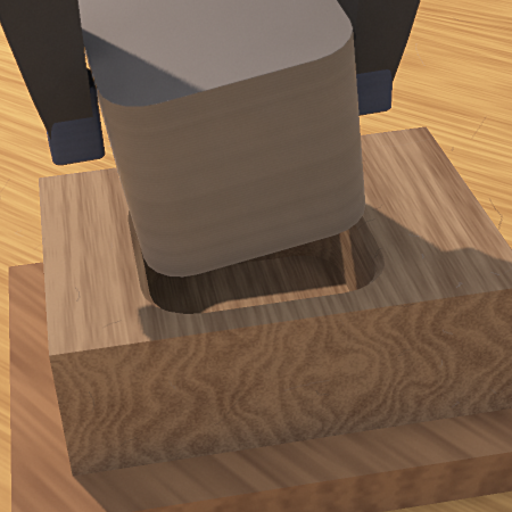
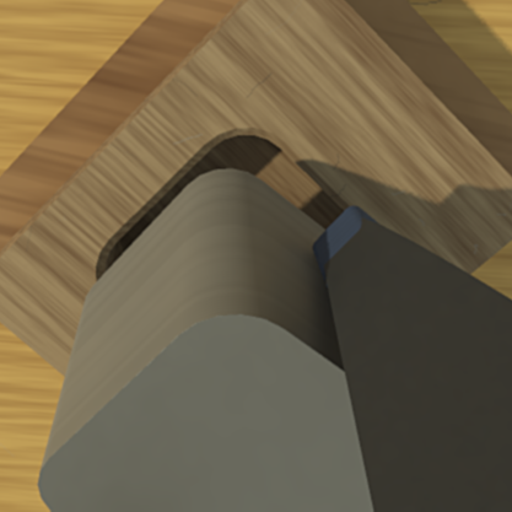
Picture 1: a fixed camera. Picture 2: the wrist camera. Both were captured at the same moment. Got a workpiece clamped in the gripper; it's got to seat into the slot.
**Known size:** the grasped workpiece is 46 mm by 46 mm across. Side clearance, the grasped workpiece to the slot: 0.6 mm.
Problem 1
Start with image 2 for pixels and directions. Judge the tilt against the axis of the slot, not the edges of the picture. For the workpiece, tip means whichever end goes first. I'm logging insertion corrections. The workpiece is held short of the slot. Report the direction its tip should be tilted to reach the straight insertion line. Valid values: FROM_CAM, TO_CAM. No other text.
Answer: FROM_CAM
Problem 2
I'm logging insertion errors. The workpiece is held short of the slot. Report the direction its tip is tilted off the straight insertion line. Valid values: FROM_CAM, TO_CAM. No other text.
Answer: TO_CAM
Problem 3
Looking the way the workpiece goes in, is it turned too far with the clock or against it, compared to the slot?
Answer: Against it
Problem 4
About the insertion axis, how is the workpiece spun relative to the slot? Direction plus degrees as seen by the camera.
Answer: CCW 4°
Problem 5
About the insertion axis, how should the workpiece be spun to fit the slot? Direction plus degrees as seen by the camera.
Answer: CW 4°
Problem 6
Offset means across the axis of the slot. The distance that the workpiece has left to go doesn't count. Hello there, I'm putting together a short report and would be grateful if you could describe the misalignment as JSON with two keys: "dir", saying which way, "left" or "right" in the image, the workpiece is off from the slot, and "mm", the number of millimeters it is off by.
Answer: {"dir": "left", "mm": 2.5}
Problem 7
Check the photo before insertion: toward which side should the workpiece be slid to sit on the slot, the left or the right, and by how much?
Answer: The right, 2.5 mm
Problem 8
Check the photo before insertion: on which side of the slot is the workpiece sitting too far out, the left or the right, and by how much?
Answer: The left, 2.5 mm
